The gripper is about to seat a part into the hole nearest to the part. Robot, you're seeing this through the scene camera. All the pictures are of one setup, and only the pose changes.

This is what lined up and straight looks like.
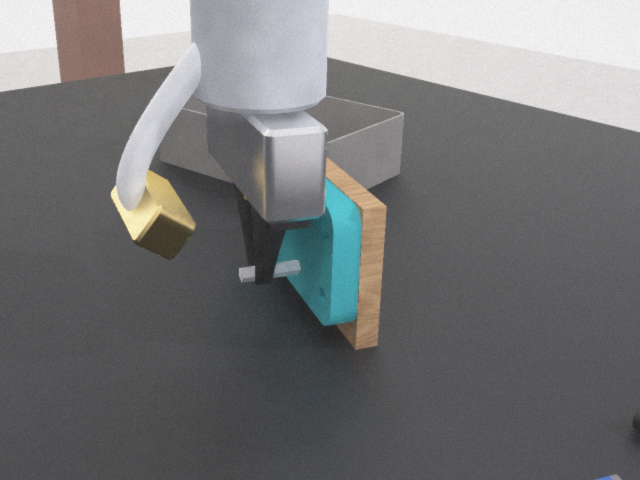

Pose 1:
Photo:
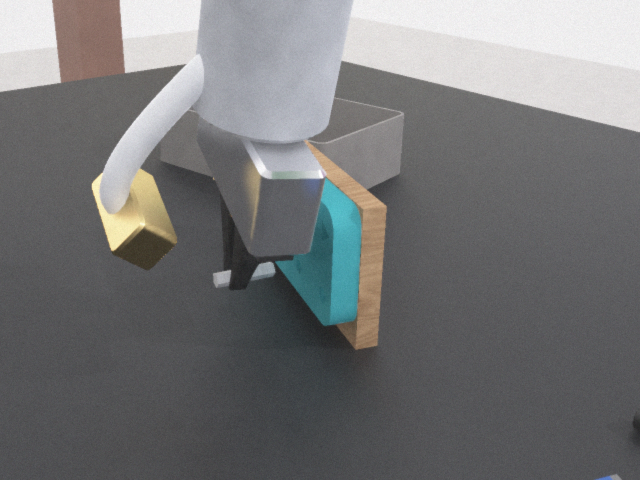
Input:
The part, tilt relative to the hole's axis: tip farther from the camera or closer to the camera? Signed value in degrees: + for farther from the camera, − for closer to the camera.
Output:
+6
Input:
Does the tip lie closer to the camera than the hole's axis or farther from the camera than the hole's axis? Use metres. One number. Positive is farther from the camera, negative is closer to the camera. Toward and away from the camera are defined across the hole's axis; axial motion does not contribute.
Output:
+0.0013
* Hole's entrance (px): [298, 266]

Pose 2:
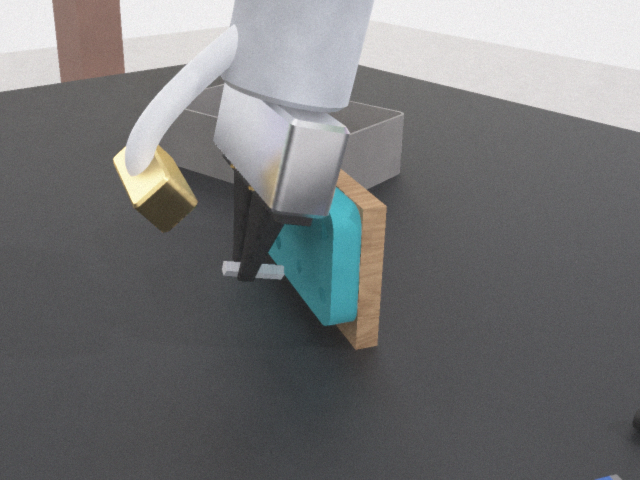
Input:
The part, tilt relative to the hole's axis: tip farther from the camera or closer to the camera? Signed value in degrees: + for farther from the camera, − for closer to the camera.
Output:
+6
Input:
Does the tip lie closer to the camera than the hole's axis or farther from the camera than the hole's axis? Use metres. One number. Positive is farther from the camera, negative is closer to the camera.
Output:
+0.0005
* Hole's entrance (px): [298, 266]

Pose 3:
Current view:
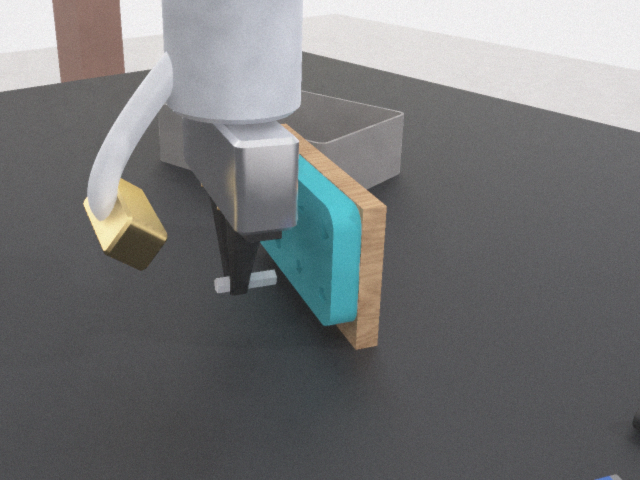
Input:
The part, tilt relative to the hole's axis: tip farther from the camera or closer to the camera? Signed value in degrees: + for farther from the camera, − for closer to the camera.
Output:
+2
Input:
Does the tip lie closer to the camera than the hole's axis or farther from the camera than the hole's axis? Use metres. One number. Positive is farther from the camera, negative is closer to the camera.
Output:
+0.0020
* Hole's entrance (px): [298, 266]

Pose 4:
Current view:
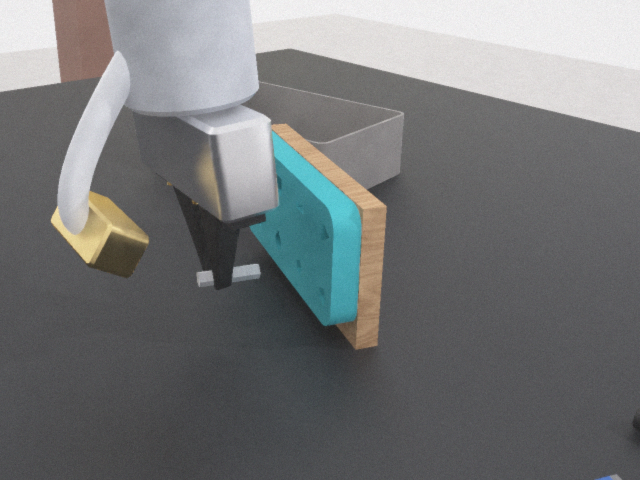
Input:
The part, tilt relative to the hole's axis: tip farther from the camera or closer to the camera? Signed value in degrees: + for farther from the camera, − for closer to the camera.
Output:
0
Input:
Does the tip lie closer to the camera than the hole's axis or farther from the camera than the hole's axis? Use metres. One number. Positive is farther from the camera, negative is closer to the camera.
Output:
-0.0019
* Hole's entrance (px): [298, 266]

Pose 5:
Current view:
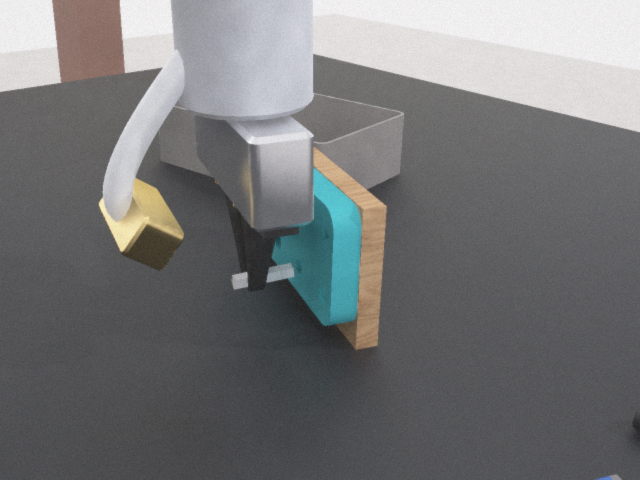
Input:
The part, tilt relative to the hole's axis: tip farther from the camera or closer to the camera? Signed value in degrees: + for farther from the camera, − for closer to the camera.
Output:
-2
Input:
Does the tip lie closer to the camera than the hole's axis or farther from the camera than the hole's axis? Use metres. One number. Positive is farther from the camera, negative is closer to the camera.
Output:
-0.0040
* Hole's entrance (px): [298, 266]

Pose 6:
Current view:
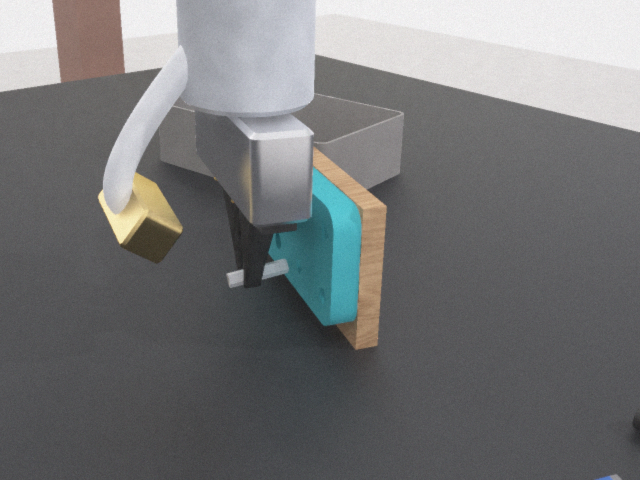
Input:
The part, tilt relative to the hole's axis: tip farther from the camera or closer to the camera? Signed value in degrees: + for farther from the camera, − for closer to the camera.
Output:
-5
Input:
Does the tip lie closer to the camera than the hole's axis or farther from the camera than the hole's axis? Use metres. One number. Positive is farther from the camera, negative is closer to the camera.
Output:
-0.0008
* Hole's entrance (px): [298, 266]
